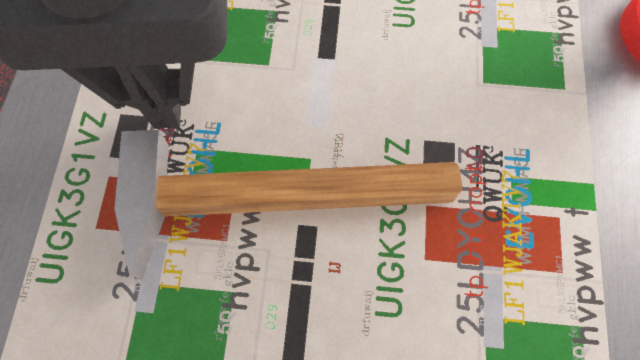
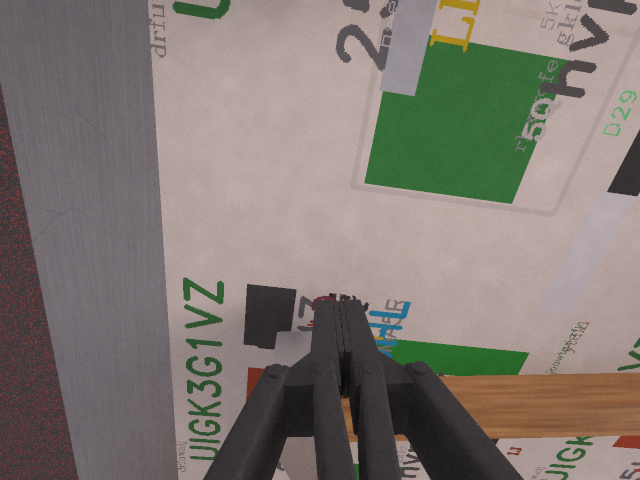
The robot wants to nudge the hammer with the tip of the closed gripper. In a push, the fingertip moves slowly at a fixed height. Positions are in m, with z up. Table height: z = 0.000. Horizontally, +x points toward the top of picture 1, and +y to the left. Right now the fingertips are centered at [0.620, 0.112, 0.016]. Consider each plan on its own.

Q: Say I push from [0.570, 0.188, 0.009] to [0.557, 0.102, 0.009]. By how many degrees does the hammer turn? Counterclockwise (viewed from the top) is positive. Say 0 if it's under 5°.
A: 0

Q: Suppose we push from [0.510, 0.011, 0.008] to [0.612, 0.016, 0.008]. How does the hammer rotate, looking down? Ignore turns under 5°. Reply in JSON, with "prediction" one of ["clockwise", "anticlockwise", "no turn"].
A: {"prediction": "anticlockwise"}

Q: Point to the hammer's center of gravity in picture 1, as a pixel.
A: [162, 190]

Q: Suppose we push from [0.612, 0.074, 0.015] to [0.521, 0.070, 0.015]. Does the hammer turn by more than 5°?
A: Yes.

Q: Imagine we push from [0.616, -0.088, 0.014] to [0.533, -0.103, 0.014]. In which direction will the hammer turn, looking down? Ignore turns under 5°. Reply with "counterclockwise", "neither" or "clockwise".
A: clockwise

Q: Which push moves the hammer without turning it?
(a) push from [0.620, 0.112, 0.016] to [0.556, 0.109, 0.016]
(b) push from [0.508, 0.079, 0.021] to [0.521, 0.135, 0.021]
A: (a)

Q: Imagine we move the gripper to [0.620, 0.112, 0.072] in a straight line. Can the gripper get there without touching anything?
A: Yes

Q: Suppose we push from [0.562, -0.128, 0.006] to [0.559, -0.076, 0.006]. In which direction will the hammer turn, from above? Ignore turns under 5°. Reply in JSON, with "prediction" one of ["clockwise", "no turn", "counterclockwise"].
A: {"prediction": "no turn"}

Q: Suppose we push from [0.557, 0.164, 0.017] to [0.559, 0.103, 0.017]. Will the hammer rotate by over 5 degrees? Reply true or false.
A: false

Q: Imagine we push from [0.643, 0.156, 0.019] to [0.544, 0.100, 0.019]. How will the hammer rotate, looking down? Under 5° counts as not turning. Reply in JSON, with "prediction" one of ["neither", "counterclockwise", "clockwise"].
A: {"prediction": "neither"}
